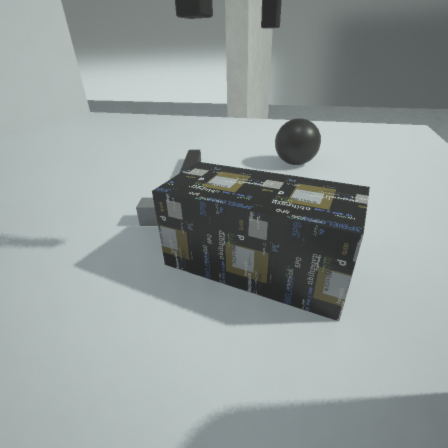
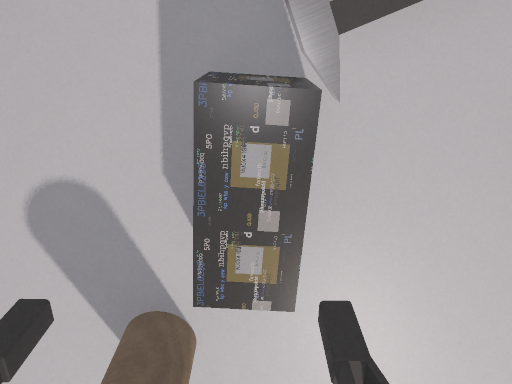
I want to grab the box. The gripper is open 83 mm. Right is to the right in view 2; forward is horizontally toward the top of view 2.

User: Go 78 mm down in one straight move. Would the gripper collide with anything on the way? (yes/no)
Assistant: no
